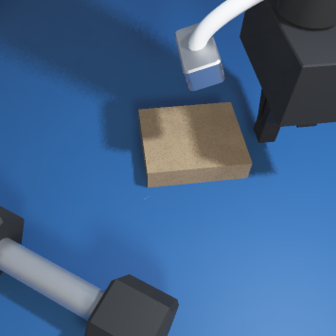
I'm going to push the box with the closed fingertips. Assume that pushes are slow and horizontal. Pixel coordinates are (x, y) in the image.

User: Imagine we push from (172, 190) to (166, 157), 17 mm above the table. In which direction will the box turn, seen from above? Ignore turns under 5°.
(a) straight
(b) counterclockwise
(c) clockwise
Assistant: c
